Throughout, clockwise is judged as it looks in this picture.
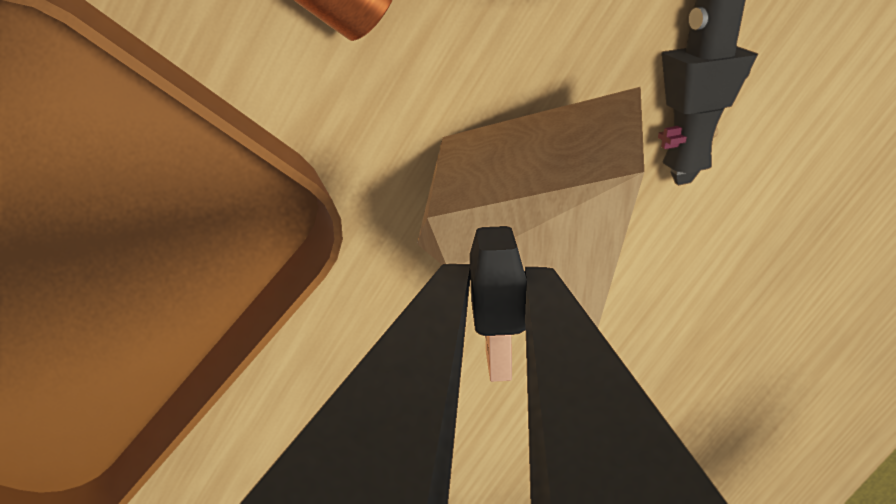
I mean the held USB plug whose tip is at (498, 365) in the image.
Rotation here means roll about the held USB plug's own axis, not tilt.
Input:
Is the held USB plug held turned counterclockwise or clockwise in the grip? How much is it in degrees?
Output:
counterclockwise, 6 deg

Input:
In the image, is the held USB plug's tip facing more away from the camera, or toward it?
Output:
away
